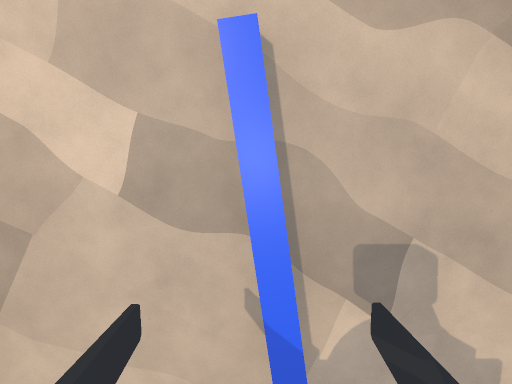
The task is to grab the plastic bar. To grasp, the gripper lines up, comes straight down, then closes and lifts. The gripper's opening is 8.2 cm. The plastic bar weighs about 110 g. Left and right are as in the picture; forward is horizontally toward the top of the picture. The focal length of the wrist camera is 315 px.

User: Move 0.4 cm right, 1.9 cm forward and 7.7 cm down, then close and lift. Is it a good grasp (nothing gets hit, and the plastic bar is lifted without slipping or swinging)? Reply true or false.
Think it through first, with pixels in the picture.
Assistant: Open fingertips: (192, 218) and (331, 217)
Their height above the table: 2.0 cm
Way in: clear.
The fingers overlap it by 0.6 cm from their tips.
Width at the pads: 2.2 cm
Once gripped, the pads press on it head-on.
Weight: about 110 g
Center of mass: (265, 215), 0.1 cm horizontally from the middle of where it's gripped
The pads can hold that.
Answer: true
